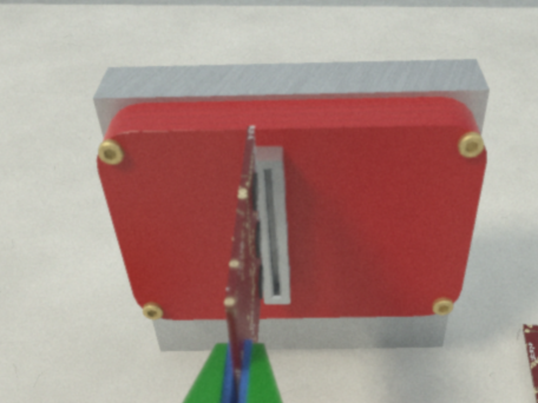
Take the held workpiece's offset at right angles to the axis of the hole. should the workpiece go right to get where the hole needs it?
yes
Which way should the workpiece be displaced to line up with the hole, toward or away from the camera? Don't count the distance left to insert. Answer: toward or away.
away
